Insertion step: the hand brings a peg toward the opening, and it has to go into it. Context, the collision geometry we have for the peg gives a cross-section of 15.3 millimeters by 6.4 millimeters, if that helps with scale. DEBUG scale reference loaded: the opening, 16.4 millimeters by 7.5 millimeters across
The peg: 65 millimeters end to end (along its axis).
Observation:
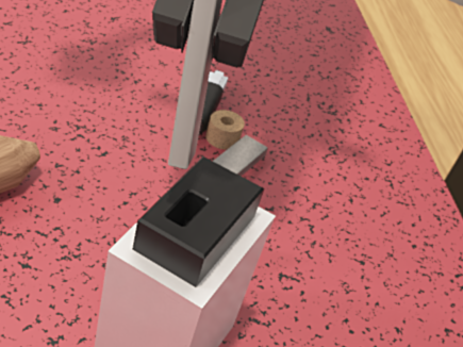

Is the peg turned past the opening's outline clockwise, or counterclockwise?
counterclockwise
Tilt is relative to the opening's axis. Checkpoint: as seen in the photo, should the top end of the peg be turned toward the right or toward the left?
right
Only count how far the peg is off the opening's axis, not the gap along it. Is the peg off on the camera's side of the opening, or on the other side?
the other side
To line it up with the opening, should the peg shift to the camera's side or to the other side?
the camera's side
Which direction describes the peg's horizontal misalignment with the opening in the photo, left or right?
Left
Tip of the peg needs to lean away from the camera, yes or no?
Yes
